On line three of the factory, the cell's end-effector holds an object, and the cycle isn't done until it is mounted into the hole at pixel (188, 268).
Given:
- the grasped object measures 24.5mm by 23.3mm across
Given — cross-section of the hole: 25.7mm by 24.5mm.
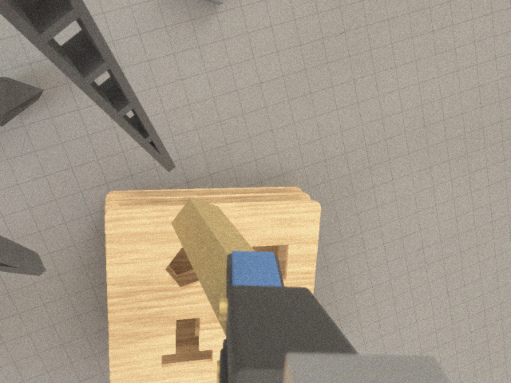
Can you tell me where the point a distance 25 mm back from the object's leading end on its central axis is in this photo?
(208, 239)

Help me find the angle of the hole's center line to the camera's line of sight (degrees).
26

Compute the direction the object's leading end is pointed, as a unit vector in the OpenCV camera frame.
[-0.31, -0.27, 0.91]

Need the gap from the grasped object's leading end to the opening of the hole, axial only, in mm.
29

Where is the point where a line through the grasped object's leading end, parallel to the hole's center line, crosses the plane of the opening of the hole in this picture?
(188, 204)

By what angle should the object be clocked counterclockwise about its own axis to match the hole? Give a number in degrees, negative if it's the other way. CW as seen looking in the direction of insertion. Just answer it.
0

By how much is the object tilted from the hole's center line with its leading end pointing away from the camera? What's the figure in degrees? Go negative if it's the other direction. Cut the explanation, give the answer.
-1

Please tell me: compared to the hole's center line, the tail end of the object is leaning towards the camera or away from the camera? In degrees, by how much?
1 degree away

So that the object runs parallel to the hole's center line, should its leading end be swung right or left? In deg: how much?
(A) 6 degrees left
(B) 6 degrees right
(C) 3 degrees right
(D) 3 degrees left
C

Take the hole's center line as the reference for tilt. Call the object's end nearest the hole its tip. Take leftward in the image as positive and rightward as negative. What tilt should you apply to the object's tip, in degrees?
-3°

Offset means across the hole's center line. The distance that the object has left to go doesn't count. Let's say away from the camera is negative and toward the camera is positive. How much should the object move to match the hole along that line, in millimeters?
-36 mm

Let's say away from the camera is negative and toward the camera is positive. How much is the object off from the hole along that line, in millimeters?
+36 mm
